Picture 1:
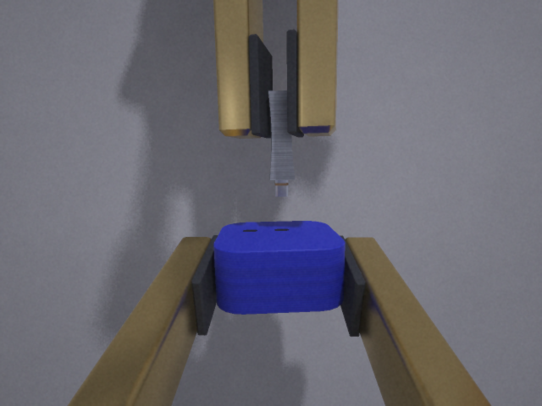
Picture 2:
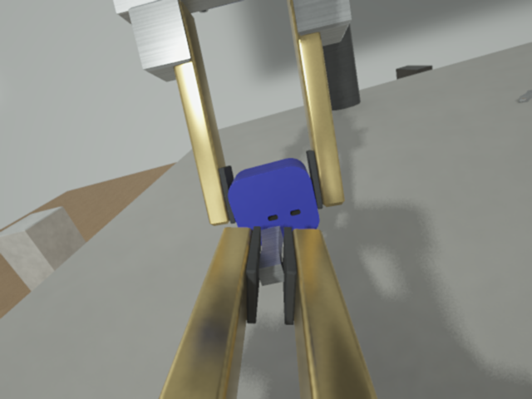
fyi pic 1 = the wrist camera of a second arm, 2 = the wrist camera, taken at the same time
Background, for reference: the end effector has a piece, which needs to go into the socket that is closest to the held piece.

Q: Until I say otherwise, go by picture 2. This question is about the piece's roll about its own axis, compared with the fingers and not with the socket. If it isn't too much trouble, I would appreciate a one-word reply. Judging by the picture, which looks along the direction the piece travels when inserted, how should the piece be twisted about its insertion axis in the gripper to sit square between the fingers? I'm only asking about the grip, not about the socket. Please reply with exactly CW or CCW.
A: CW

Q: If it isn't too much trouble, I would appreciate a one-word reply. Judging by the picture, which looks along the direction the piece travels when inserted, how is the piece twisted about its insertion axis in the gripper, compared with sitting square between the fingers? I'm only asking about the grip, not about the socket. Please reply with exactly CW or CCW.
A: CCW
